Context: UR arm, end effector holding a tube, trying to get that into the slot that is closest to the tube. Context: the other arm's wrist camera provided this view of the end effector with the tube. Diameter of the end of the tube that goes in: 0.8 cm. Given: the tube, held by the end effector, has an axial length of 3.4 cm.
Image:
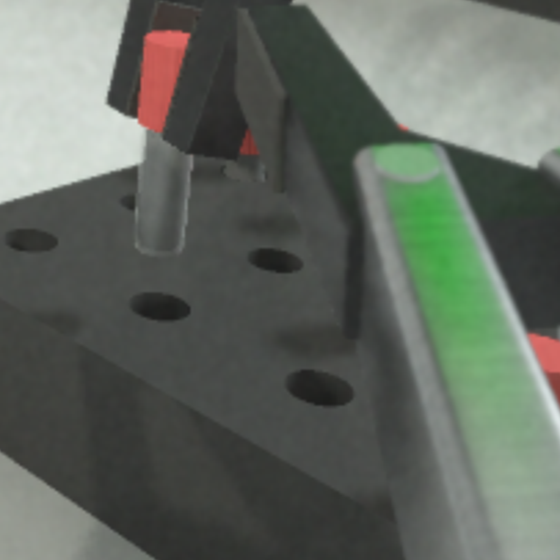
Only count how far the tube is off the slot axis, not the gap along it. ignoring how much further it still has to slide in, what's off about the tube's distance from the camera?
it's too close

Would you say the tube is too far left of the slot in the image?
Yes

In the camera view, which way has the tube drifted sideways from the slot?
To the left
